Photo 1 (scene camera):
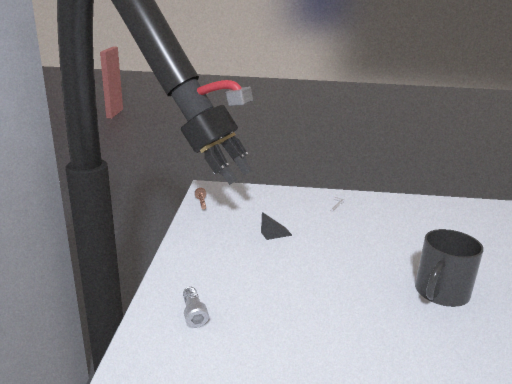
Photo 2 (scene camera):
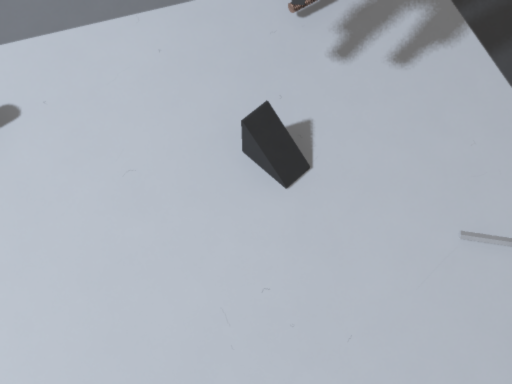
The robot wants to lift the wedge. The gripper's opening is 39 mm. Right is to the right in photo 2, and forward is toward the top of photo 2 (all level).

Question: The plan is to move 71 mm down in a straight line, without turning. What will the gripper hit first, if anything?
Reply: Nothing
